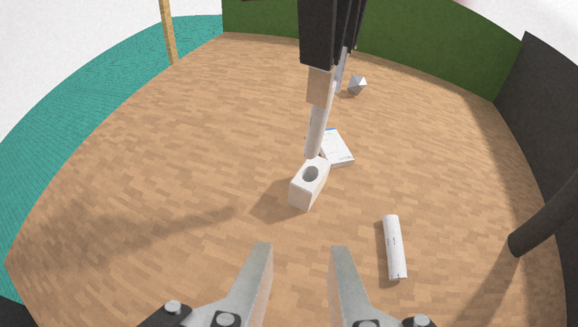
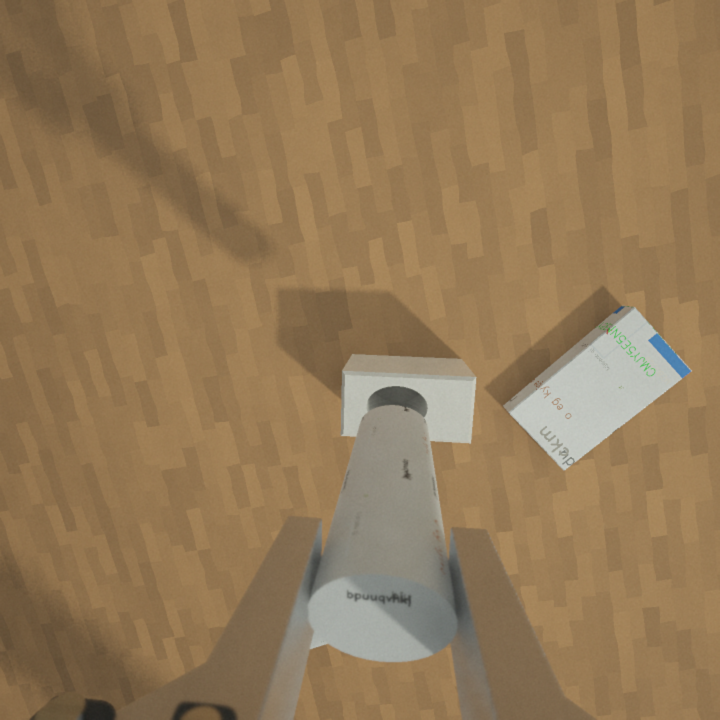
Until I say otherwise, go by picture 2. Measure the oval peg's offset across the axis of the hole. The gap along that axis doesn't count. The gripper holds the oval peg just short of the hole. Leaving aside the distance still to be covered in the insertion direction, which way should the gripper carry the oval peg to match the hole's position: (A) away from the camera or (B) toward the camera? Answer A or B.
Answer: A
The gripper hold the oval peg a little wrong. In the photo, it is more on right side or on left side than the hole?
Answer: Left side
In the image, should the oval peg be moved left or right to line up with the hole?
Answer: Right
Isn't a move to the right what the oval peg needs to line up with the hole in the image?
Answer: Yes
